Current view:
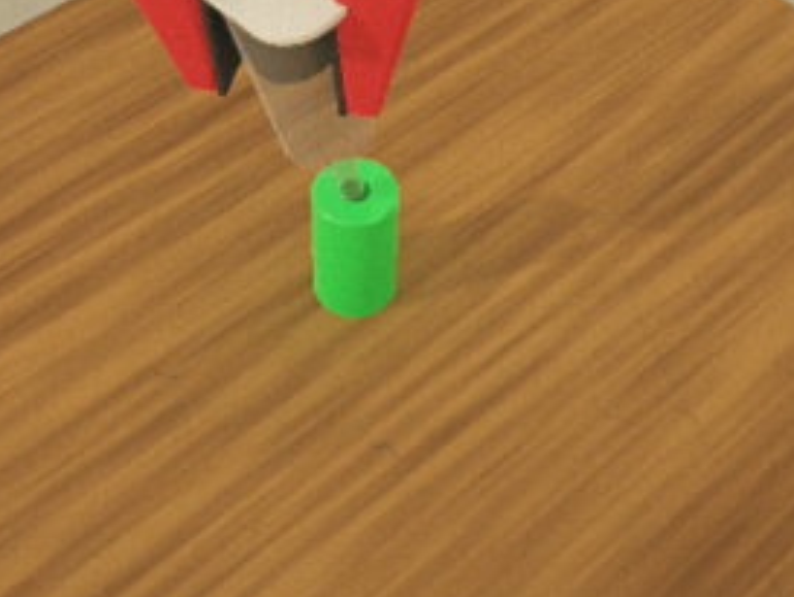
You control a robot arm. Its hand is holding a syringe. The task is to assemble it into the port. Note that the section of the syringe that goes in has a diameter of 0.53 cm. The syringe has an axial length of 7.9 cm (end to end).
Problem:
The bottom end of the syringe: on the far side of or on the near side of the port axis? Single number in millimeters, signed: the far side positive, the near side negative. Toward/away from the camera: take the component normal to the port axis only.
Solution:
-1
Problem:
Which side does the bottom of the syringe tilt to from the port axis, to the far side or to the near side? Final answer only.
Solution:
far side
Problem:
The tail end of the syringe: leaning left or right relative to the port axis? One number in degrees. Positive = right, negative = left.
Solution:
-13
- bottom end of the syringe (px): [353, 191]
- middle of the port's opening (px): [355, 190]
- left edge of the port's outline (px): [340, 190]
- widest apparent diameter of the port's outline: 30 px
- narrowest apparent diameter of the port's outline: 24 px
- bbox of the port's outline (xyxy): [340, 178, 370, 202]
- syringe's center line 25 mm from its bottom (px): [321, 112]
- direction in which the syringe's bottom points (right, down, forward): [0.18, 0.63, 0.76]
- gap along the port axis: 1 mm
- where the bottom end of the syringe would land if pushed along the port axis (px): [353, 196]
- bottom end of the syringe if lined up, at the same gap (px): [355, 185]
